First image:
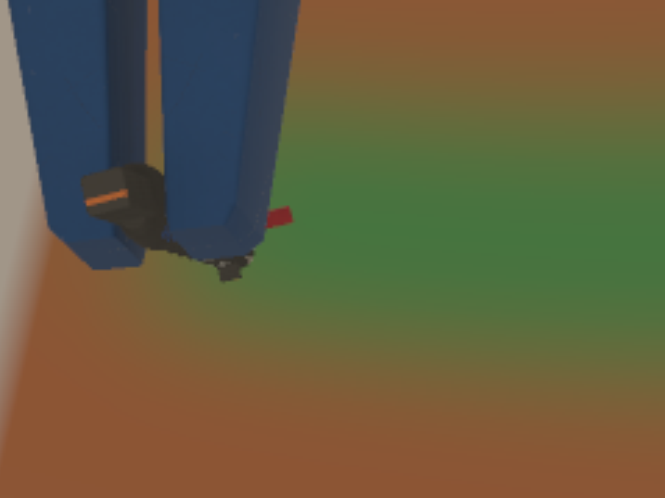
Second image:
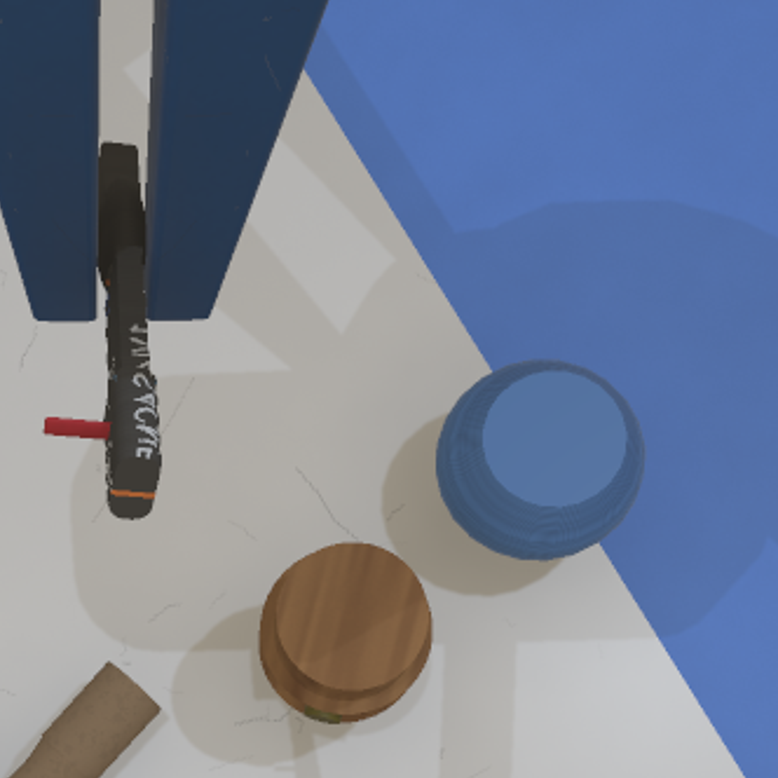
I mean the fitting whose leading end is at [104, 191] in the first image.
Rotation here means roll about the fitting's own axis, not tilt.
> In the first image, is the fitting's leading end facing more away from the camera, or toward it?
Toward
